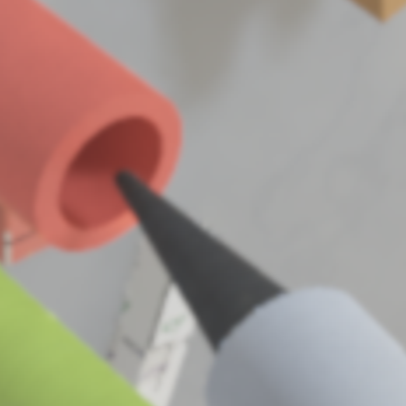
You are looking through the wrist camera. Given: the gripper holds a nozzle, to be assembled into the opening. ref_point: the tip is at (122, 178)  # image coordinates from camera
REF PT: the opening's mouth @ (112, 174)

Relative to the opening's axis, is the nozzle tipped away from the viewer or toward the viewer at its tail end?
toward

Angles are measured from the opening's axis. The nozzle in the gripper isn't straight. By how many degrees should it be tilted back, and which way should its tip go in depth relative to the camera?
16°, tip toward the camera

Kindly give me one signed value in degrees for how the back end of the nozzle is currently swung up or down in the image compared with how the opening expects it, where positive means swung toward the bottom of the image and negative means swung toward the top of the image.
+7°

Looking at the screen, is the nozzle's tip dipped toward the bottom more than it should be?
No

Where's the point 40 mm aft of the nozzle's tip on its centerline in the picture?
(311, 389)

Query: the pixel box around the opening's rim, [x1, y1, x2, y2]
[58, 115, 162, 230]

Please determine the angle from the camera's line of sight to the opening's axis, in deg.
57 deg

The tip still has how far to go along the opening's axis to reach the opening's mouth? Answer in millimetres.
1 mm

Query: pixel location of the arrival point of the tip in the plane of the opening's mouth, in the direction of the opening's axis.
(113, 171)

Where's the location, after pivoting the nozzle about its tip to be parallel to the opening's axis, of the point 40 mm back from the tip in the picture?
(382, 381)

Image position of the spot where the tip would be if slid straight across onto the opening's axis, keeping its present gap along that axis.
(121, 181)
